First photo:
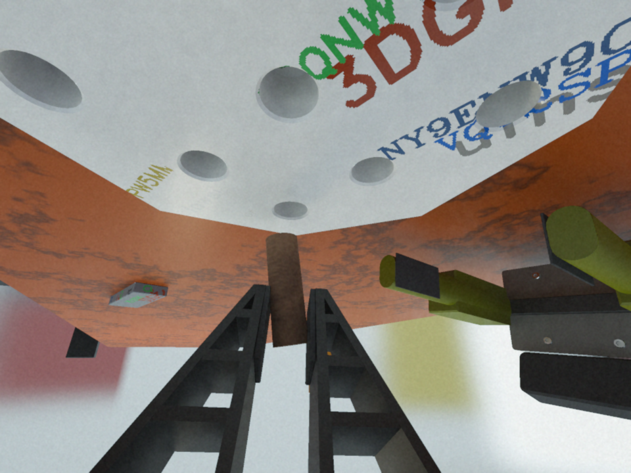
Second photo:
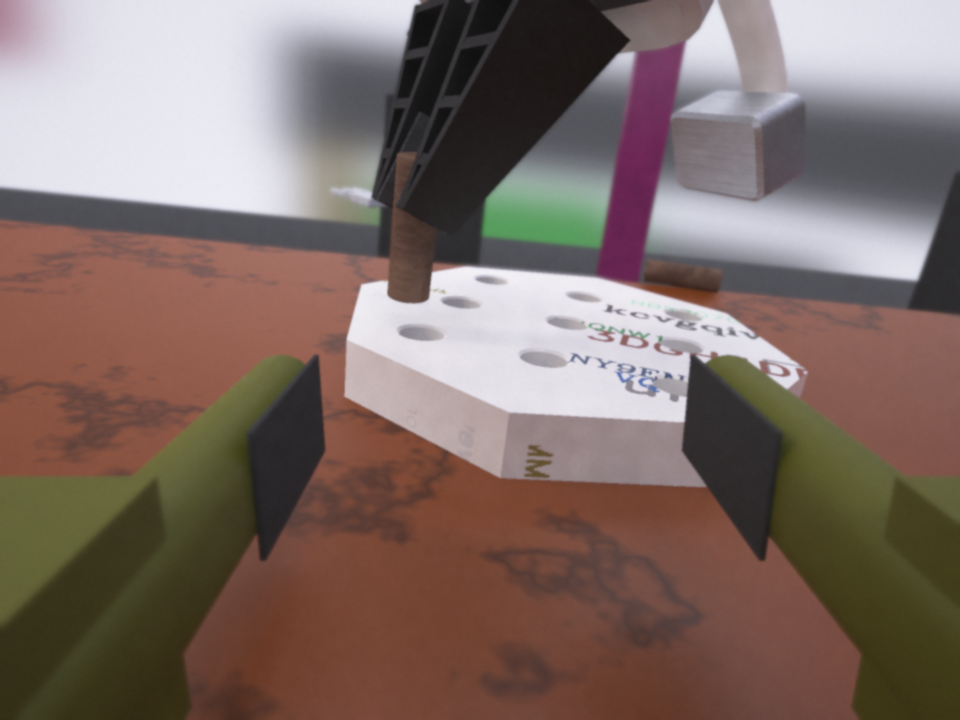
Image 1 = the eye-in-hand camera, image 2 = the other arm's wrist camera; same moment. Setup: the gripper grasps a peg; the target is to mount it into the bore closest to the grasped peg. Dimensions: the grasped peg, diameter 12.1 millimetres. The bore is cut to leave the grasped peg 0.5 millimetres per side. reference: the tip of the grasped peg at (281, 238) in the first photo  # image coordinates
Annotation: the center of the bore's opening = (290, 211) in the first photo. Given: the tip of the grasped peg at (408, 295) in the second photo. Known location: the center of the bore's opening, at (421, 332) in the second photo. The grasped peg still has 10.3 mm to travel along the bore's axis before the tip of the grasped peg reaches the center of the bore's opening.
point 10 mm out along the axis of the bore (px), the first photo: (290, 234)
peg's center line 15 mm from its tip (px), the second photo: (412, 244)
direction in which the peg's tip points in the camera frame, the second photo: [-0.13, 0.88, 0.46]
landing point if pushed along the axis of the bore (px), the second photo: (405, 328)
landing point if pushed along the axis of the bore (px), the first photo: (282, 215)
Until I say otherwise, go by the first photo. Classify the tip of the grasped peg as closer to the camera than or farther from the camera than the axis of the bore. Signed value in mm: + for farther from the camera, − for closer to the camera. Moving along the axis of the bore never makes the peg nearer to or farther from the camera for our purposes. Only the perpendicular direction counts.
+3.7
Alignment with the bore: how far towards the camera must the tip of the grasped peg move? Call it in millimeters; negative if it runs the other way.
+3.7
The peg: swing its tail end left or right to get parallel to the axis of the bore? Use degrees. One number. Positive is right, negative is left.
-6.5
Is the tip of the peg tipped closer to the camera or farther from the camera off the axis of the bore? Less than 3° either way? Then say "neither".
neither
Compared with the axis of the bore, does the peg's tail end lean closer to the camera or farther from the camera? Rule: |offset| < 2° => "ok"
ok
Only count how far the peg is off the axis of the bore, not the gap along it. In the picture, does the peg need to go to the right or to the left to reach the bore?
It needs to go to the right.
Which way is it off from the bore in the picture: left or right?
Left
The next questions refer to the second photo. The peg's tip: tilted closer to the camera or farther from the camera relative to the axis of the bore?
farther
